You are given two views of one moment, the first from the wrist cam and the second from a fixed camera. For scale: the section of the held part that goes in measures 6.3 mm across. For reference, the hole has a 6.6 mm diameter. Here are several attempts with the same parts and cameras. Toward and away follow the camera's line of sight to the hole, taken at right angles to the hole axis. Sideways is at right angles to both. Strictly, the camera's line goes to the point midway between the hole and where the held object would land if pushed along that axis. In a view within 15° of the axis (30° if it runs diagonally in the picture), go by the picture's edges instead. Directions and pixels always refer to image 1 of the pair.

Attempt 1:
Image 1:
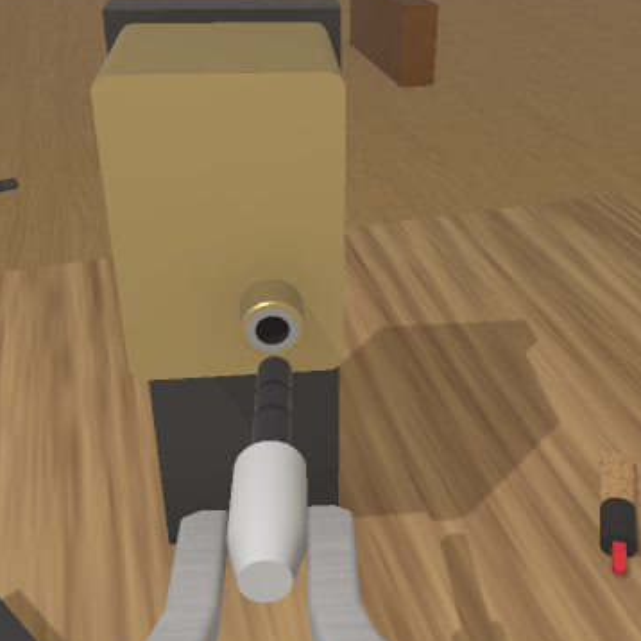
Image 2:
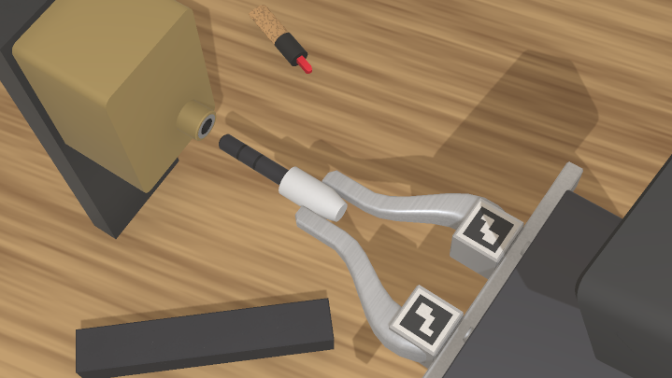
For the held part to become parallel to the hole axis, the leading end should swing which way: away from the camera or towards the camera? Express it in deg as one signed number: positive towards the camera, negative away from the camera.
4.3

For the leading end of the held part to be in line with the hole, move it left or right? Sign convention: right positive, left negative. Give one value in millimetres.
-0.1

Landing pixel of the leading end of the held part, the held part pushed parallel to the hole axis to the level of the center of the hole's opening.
(273, 348)

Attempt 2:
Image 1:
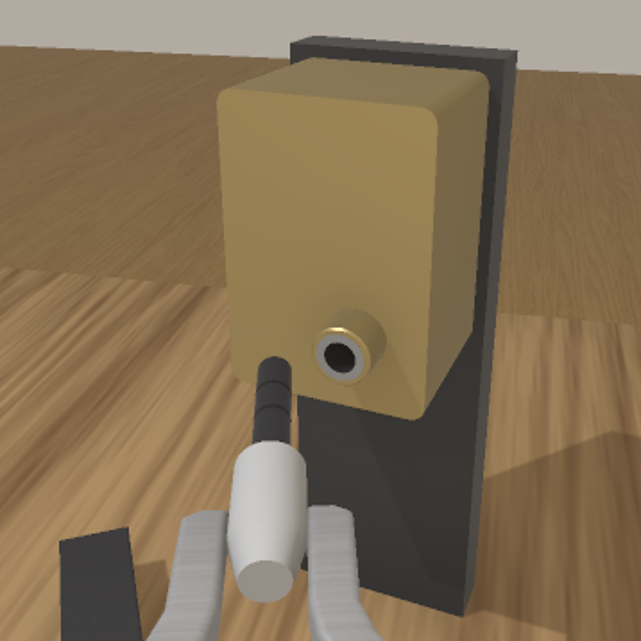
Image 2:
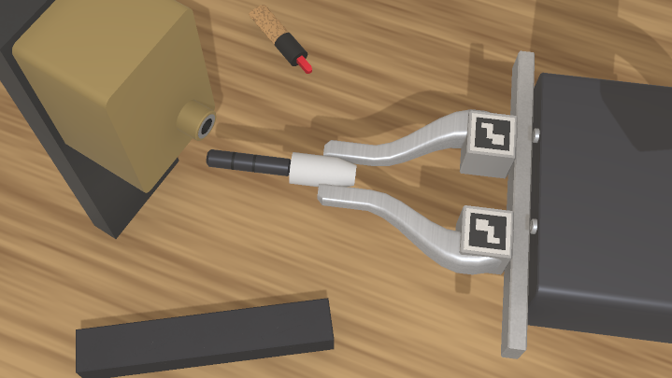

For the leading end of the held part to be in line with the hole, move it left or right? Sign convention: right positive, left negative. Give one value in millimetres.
7.7

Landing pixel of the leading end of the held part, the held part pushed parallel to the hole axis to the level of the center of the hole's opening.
(292, 350)

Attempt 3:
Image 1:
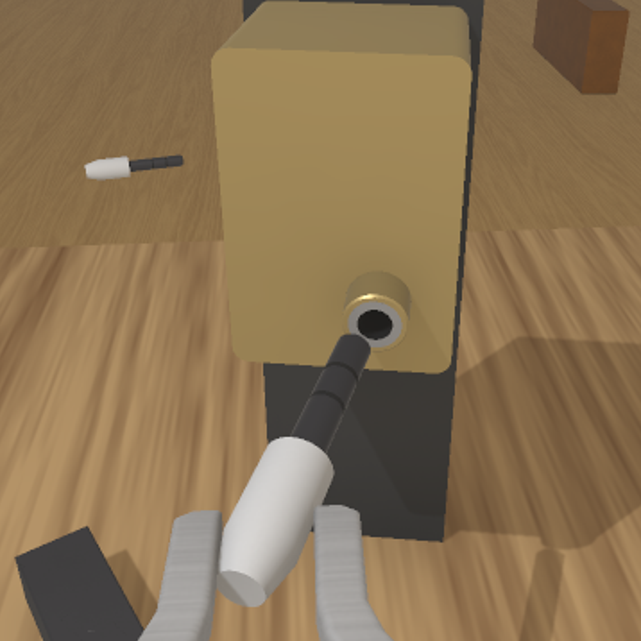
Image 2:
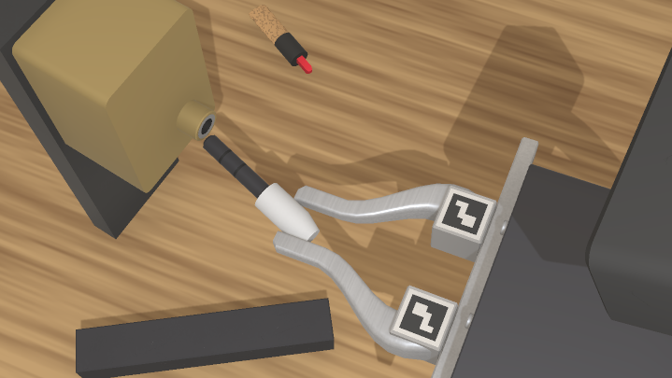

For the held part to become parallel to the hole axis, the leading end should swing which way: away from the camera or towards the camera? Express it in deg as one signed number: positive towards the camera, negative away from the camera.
-6.5

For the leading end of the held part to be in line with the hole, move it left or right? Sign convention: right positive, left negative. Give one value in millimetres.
2.9

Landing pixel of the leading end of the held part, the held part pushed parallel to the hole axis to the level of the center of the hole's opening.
(356, 336)

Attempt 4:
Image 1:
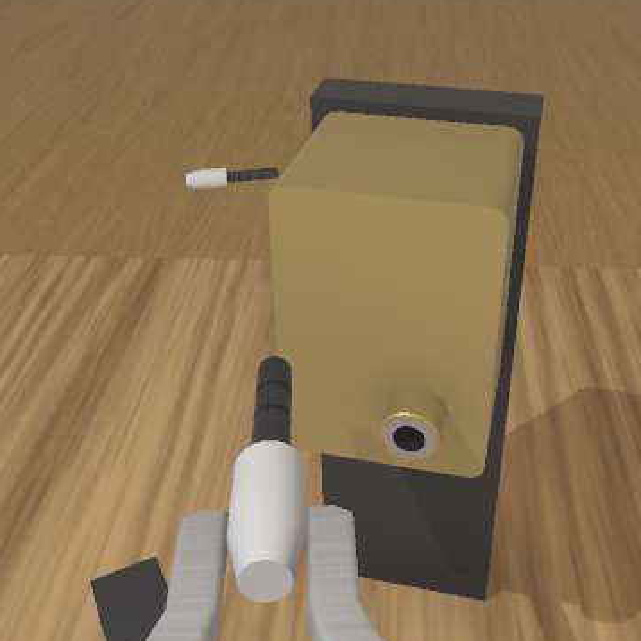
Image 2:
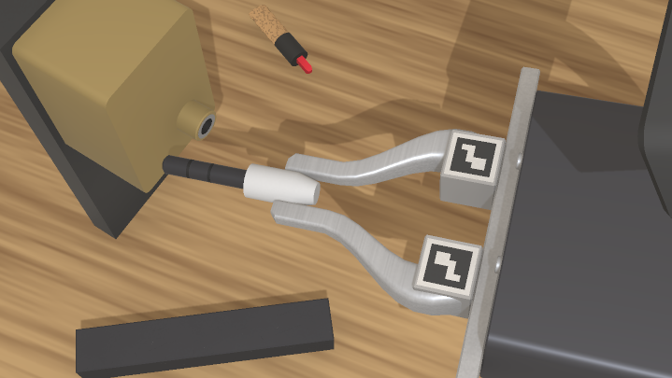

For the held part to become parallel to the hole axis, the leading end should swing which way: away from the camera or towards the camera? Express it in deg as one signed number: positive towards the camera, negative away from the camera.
11.6

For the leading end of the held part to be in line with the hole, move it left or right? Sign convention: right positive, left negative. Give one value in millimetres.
28.7

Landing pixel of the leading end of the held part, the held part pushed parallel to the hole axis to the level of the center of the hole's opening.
(281, 355)

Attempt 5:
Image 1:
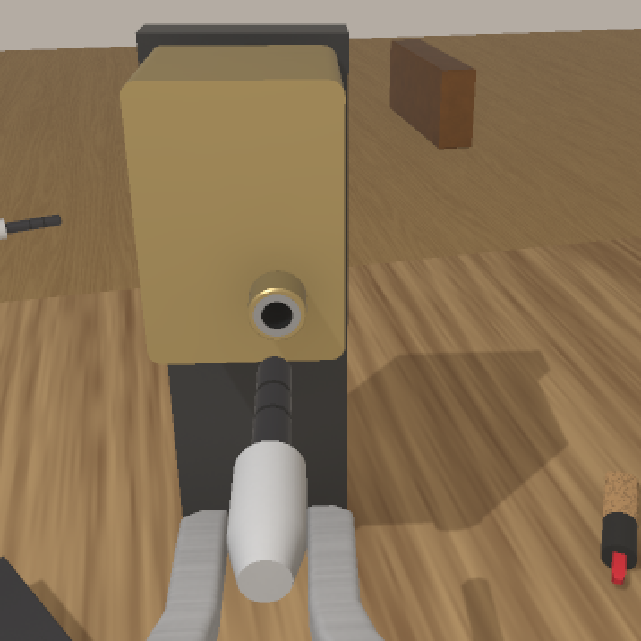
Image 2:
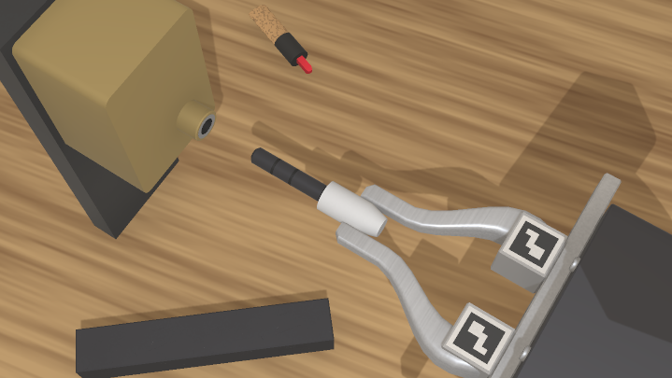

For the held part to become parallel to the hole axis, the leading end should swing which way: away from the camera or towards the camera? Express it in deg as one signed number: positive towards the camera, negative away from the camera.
0.0

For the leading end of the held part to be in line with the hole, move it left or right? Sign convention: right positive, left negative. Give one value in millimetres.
0.0

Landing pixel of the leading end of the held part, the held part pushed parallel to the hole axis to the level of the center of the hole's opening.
(277, 315)

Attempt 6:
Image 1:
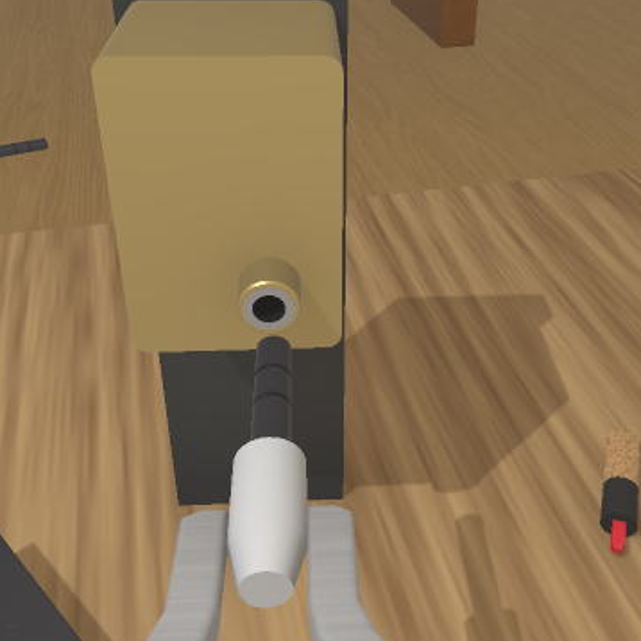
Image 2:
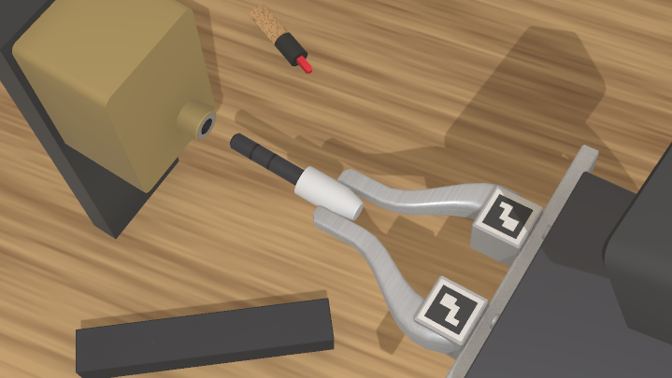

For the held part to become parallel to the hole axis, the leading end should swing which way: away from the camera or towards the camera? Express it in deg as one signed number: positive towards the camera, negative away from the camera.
0.0

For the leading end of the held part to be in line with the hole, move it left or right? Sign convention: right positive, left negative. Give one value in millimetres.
-1.2

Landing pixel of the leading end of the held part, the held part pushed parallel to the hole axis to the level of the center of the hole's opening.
(275, 312)
